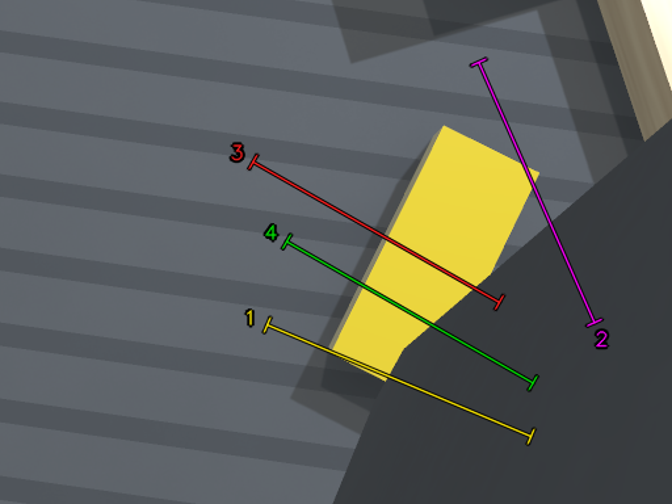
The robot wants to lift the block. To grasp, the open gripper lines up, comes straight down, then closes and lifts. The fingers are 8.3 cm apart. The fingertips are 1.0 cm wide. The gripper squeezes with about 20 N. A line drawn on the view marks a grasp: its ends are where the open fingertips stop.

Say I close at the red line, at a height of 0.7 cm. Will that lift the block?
Yes
